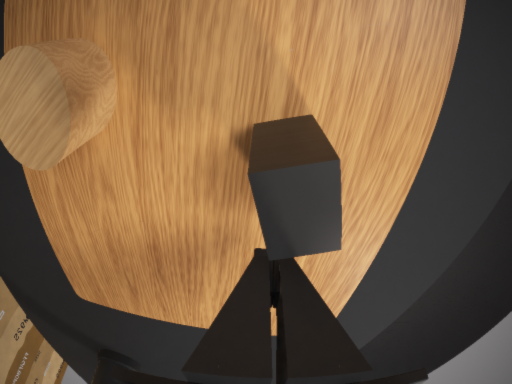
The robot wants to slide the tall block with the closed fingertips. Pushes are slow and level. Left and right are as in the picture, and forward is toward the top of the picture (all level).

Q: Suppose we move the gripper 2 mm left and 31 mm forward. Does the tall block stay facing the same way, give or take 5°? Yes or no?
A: No

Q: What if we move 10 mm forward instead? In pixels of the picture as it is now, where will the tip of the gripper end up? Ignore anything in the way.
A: (273, 246)

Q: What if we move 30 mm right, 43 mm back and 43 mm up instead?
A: (319, 354)

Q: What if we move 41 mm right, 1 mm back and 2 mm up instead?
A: (341, 261)

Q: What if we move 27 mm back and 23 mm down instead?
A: (270, 260)
